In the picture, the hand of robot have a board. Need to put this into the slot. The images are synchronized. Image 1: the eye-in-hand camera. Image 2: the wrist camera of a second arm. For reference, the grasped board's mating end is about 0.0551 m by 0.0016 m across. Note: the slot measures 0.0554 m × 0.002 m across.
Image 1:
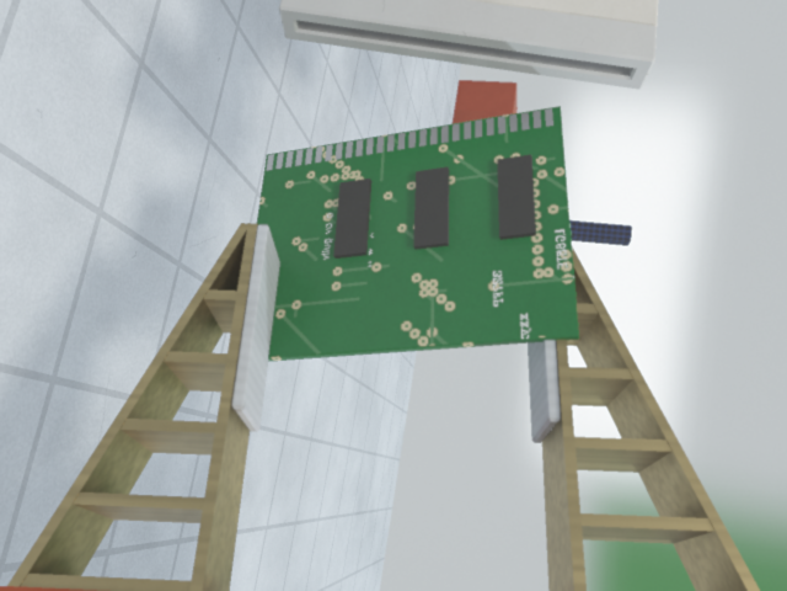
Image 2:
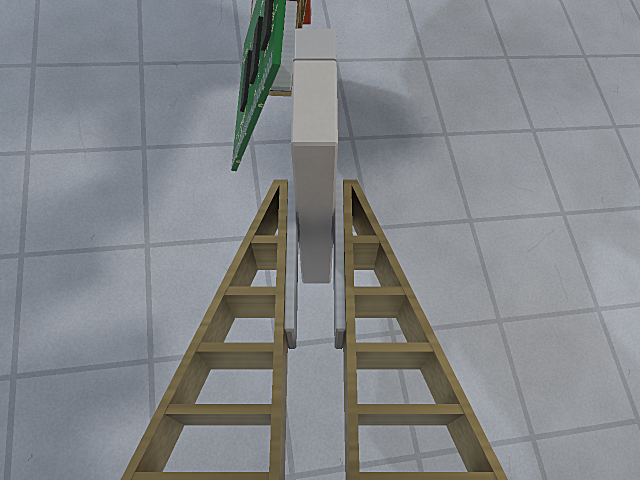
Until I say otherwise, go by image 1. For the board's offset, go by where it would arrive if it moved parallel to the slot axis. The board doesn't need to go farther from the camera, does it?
No, it doesn't.
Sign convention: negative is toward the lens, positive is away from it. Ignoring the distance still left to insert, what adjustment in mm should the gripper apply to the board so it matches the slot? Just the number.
-16.1
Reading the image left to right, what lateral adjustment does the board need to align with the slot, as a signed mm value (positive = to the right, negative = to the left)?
+6.4 mm
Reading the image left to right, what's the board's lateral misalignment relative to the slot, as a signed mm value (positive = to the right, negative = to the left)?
-6.4 mm
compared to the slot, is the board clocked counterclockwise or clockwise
counterclockwise
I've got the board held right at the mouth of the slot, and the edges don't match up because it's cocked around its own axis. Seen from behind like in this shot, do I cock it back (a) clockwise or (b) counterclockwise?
a
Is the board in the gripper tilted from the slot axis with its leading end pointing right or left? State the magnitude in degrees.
Left, 8°
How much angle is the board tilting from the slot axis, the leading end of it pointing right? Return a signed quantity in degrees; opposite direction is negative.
-8
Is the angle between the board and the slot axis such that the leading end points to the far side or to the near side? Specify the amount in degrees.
Far side, 4°
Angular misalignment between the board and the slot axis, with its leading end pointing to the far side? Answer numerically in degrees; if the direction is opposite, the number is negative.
4
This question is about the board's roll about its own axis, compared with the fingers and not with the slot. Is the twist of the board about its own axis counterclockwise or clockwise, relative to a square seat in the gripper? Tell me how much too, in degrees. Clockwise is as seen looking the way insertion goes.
Counterclockwise, 17°
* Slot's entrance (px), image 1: [460, 49]
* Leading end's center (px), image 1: [405, 133]
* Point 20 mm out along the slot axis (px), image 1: [441, 151]
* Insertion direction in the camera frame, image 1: [0.19, -0.91, 0.38]
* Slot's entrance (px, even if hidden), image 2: [316, 132]
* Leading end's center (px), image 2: [251, 128]
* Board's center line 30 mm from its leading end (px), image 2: [261, 21]
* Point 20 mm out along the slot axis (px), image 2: [316, 62]
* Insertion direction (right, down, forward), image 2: [0.00, 0.91, -0.42]
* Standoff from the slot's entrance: 6.9 mm
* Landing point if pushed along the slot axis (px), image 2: [249, 152]
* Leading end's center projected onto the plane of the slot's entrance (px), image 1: [412, 103]
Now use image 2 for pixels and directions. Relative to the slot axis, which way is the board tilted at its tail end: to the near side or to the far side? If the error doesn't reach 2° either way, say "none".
Near side
